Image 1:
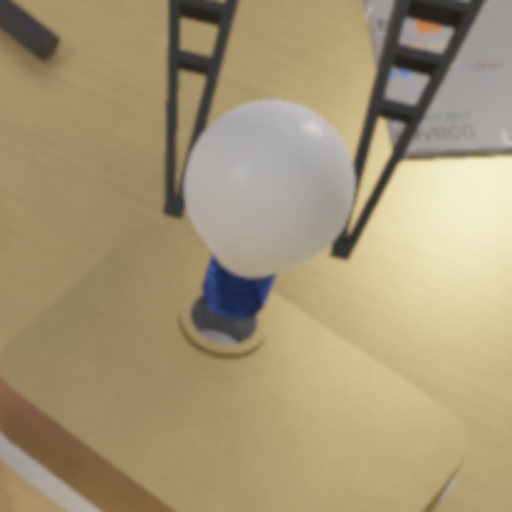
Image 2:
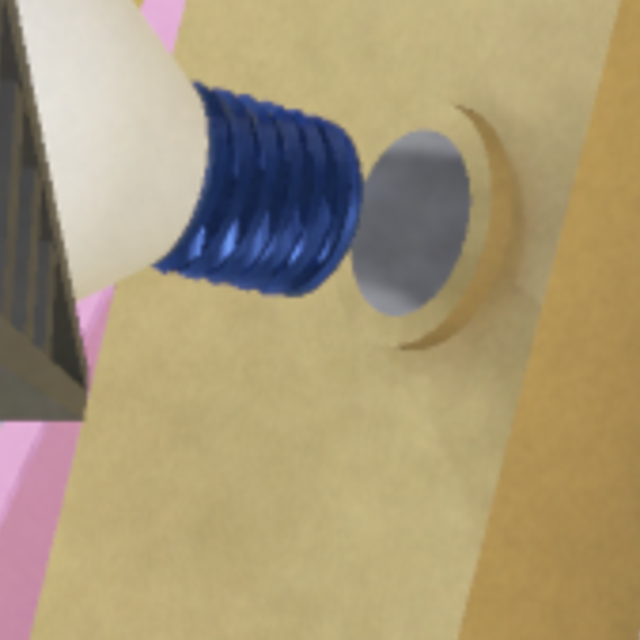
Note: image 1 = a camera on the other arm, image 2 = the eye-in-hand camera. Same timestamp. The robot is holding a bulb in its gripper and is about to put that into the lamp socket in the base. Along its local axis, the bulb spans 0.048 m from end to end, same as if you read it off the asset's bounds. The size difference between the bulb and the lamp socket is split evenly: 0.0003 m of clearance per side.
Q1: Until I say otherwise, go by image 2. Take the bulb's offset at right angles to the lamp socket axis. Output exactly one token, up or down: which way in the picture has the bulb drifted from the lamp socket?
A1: down
